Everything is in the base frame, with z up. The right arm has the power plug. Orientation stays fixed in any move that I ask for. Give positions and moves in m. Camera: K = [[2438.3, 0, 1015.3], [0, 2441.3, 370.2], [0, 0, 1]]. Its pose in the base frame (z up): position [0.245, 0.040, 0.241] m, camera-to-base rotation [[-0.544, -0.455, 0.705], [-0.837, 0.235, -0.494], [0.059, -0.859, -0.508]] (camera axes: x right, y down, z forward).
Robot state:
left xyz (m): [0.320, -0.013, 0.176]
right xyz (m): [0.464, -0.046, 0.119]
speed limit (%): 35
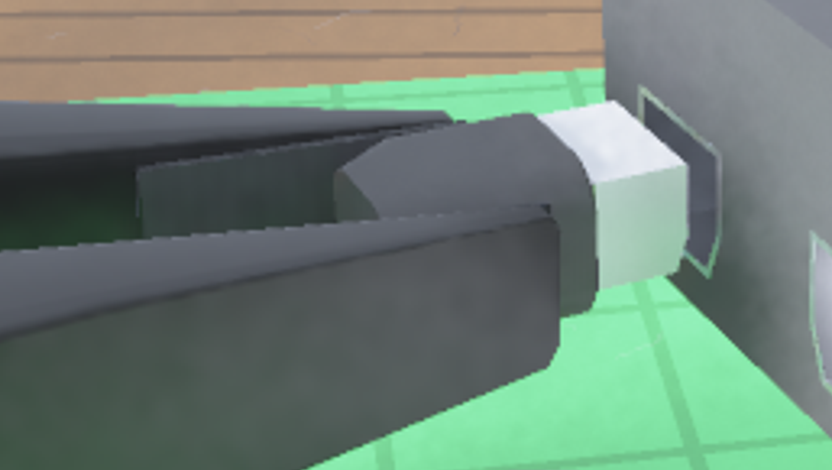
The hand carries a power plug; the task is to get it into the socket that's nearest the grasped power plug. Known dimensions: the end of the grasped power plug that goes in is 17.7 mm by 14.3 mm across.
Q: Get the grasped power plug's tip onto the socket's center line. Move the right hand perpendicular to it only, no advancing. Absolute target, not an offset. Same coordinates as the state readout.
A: [0.464, -0.046, 0.119]
